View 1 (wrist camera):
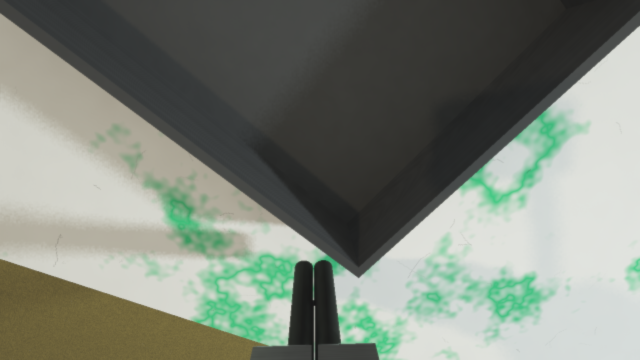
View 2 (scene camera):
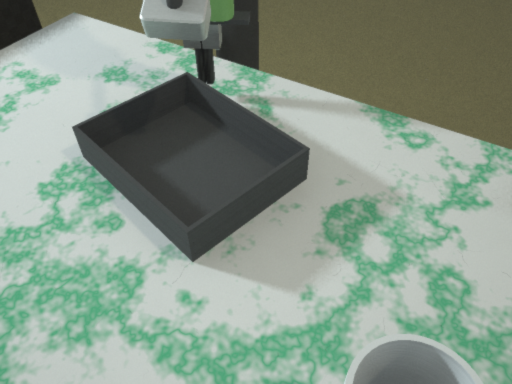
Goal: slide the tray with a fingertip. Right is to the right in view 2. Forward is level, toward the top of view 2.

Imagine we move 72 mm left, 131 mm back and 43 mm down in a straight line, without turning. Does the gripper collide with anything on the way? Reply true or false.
true
